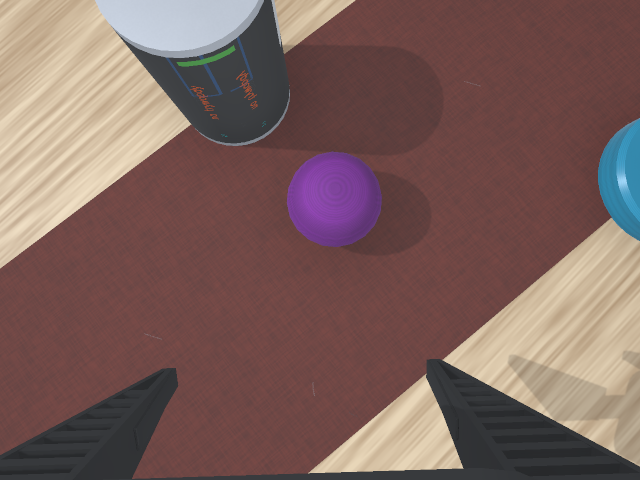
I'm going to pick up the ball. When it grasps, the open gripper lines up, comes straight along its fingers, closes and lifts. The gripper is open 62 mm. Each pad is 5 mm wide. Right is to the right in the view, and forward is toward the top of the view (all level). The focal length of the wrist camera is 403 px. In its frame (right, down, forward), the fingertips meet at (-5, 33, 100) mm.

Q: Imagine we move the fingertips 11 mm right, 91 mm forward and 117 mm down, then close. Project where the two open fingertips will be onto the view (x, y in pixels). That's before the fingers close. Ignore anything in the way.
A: (279, 165) and (389, 161)

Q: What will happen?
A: It slips out as the fingers close.

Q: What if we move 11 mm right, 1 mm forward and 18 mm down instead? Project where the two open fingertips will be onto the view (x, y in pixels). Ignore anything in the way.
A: (238, 360) and (449, 353)

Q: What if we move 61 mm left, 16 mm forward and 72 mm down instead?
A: (99, 301) and (241, 296)

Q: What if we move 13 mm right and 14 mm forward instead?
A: (231, 321) and (477, 313)

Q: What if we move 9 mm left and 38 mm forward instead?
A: (148, 225) and (386, 216)
